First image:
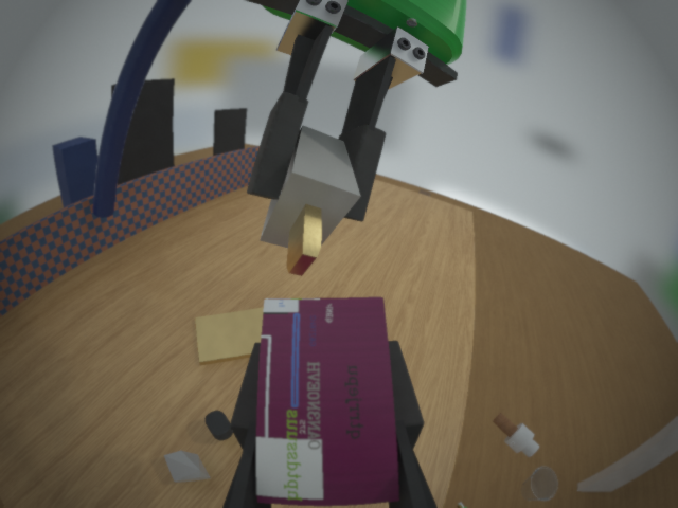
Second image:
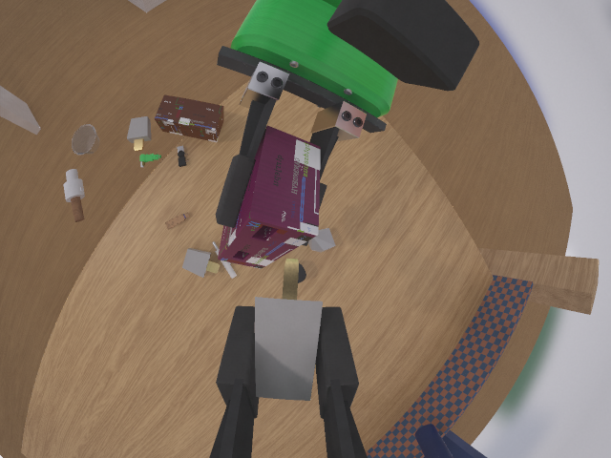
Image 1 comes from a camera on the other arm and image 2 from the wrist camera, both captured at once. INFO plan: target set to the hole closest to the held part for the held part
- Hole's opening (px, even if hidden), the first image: [340, 313]
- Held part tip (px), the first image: [302, 265]
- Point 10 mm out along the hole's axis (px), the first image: [339, 285]
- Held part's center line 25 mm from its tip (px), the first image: [305, 207]
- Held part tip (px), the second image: [292, 262]
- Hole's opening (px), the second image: [264, 234]
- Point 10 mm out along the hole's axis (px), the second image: [262, 254]
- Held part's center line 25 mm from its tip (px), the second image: [288, 320]
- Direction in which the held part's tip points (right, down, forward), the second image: [0.05, -0.91, 0.41]
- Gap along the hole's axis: 13 mm
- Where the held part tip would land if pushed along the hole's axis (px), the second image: [294, 235]
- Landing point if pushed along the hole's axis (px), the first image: [300, 304]

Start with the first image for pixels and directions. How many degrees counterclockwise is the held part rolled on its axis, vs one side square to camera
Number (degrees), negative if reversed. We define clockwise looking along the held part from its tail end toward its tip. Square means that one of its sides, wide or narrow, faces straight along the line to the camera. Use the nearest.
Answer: 20

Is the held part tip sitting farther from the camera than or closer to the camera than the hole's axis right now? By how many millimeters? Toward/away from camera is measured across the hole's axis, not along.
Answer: 7 mm closer

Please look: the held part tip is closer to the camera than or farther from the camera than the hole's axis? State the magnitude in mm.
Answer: 7 mm closer

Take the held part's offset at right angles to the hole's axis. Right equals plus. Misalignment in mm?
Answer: -12 mm

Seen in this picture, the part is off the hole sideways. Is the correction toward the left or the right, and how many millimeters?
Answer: Toward the right, 12 mm

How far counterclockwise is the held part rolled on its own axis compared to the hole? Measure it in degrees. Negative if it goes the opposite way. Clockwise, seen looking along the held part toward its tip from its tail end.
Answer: 26

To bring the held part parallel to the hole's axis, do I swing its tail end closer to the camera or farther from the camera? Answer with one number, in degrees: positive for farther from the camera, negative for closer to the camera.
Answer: 0

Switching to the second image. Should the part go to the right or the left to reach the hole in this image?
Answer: The left

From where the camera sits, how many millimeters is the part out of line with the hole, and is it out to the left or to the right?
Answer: 14 mm, to the right
